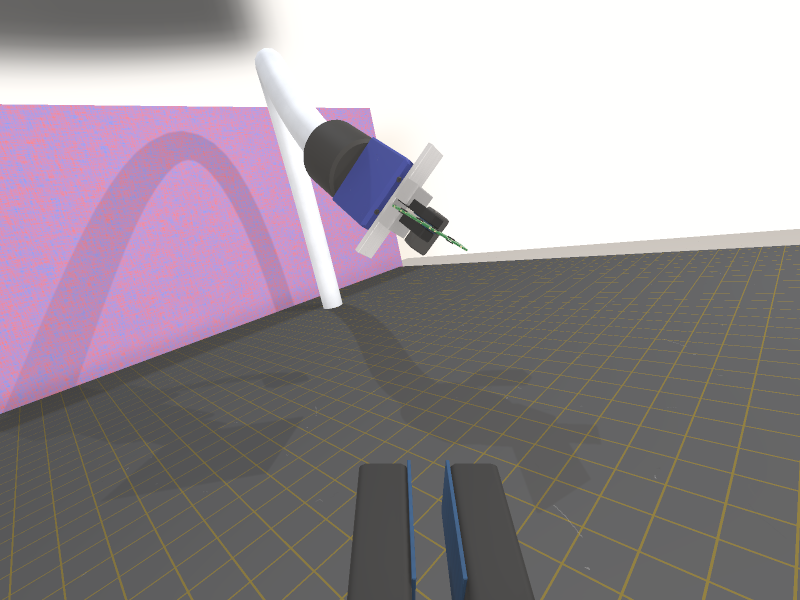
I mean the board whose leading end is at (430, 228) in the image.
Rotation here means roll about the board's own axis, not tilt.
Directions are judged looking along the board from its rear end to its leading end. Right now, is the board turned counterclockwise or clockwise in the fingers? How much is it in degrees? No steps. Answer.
Clockwise, 5 deg
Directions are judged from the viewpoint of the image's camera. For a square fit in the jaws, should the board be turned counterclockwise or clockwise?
Clockwise
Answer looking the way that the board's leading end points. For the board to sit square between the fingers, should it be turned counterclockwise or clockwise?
Counterclockwise
